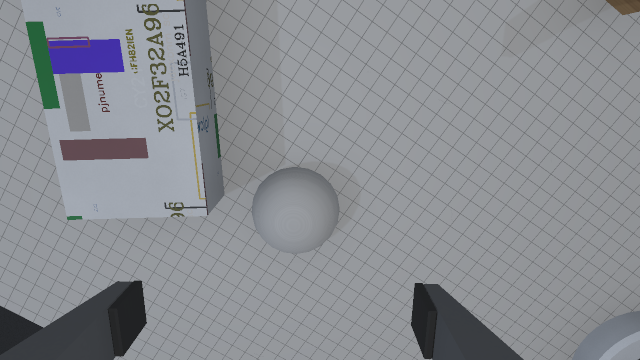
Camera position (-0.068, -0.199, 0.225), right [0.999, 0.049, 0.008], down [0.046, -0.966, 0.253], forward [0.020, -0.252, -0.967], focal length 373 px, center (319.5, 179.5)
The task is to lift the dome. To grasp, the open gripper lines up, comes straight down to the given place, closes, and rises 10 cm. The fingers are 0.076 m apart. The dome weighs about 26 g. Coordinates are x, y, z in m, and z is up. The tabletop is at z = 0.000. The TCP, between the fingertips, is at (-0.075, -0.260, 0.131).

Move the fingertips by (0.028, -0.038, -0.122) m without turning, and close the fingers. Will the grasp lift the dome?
No
